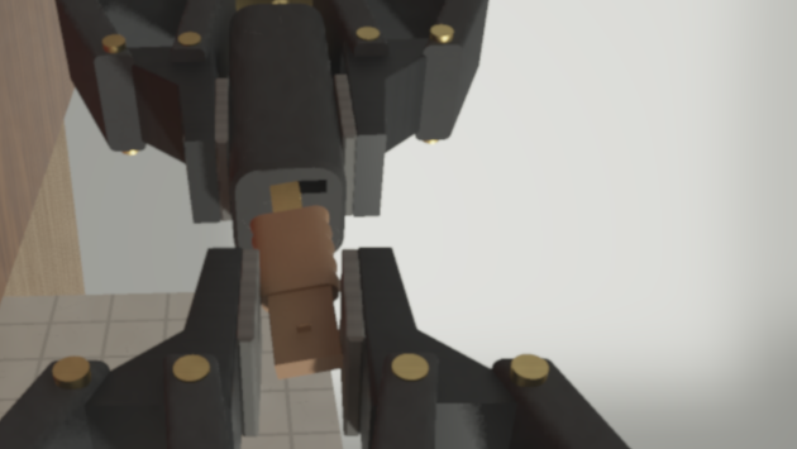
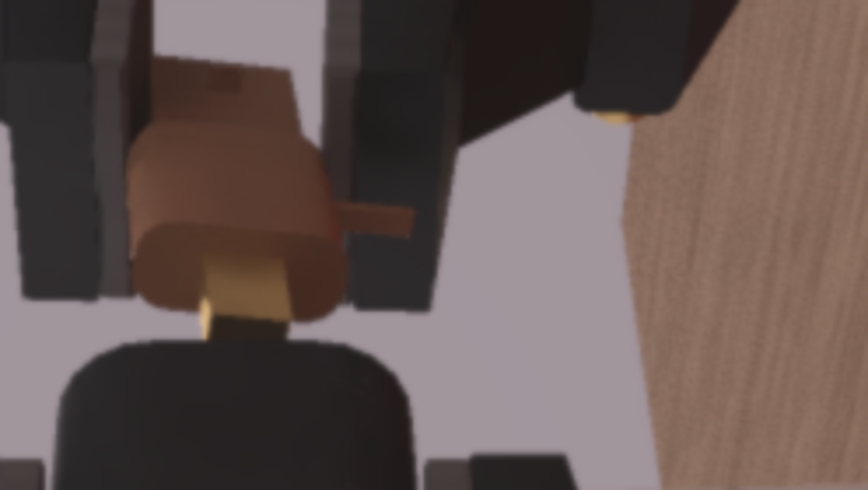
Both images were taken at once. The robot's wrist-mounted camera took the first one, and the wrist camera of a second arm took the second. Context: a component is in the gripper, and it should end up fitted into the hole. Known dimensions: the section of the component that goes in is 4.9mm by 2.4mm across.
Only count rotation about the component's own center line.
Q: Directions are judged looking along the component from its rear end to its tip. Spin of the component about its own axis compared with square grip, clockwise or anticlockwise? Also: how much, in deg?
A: 7° anticlockwise

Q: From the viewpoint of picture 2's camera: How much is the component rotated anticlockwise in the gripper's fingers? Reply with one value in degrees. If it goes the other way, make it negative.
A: -7
